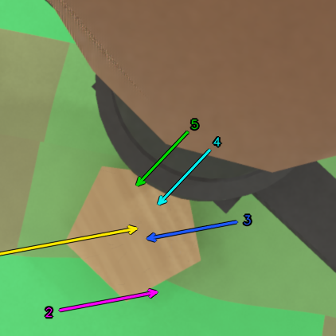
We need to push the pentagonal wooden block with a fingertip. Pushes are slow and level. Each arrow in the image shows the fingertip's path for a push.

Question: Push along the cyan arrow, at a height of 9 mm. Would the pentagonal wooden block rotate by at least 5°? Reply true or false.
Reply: false
